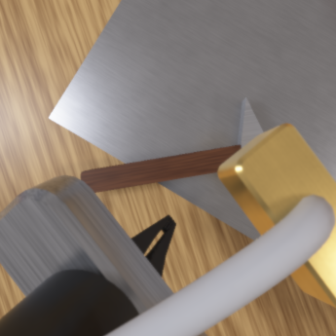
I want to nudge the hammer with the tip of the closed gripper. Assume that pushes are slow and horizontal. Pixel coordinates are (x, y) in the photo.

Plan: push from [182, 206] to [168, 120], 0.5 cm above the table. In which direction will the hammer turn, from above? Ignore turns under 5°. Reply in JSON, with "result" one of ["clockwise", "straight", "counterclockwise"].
{"result": "clockwise"}
